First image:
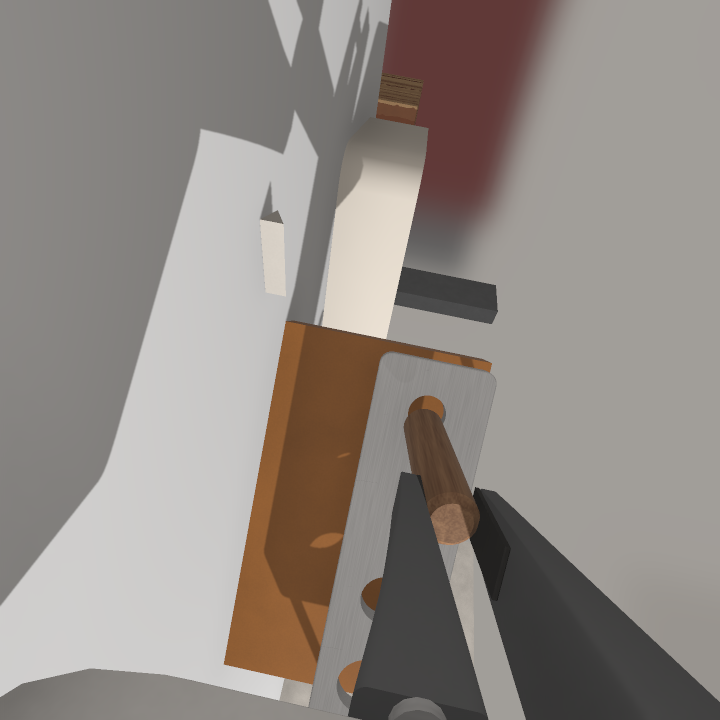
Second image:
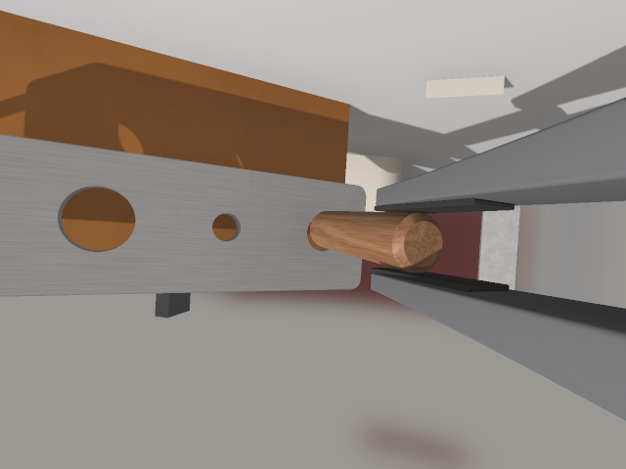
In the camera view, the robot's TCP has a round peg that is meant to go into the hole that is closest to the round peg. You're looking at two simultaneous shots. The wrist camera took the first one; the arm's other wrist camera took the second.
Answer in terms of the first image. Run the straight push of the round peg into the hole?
Not yet. Tilt the round peg's back end 8° up in the image, pivoting on its leading end. Move the round peg 2.5 mm right and 2.7 mm up in the image. Then push it straight in.
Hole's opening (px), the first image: (426, 414)
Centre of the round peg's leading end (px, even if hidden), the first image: (422, 425)
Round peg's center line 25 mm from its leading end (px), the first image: (430, 453)
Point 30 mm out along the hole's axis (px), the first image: (435, 433)
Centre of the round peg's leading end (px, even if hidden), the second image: (325, 229)
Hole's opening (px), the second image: (322, 233)
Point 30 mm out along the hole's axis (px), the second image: (362, 235)
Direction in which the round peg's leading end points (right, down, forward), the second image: [-0.35, -0.08, 0.93]
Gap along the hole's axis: 7.9 mm
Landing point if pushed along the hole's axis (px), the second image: (316, 228)
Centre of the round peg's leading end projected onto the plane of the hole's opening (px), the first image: (420, 420)
